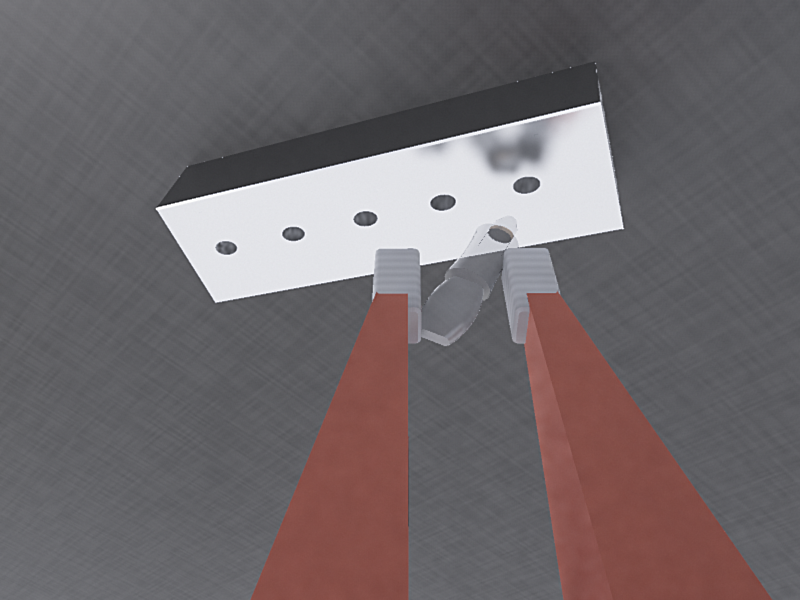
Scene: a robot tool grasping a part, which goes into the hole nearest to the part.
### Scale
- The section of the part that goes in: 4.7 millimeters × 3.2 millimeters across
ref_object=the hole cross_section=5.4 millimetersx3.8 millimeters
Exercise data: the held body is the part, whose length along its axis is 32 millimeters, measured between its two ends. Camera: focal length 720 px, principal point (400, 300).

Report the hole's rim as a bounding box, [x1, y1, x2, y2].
[512, 176, 540, 194]
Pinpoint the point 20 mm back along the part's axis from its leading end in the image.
(464, 288)
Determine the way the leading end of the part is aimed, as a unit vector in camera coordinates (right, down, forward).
[0.48, -0.65, 0.59]
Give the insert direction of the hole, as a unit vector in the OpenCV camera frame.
[0.15, -0.64, 0.75]
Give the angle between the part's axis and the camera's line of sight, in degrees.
43.9
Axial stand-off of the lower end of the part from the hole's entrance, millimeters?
9 mm
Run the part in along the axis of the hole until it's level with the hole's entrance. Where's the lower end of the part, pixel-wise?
(512, 194)
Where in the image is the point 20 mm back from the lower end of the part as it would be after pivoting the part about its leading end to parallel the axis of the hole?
(506, 286)
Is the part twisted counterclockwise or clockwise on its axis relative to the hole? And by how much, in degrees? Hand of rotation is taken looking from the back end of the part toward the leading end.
18.4° clockwise
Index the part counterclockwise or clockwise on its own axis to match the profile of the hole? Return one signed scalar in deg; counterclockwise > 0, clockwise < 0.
+18.4
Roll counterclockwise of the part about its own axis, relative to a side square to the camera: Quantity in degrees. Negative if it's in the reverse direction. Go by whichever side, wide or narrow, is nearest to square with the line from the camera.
+21.8
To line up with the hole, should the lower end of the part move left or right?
right
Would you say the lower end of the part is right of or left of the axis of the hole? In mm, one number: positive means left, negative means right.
+3
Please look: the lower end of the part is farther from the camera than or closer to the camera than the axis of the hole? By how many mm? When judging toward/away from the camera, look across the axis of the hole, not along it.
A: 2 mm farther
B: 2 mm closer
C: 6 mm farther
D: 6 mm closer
A
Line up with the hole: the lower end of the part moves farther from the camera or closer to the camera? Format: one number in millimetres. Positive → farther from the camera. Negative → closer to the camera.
-2
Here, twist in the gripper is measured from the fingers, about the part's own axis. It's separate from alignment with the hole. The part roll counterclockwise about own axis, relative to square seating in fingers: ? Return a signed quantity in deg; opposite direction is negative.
+2.5
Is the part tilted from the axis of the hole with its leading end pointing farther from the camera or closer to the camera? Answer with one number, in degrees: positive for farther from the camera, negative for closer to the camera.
-5.7
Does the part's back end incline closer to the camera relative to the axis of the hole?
no
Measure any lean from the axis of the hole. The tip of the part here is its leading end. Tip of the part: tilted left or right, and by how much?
Right by 20.4°
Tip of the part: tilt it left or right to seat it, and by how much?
Left by 20.4°
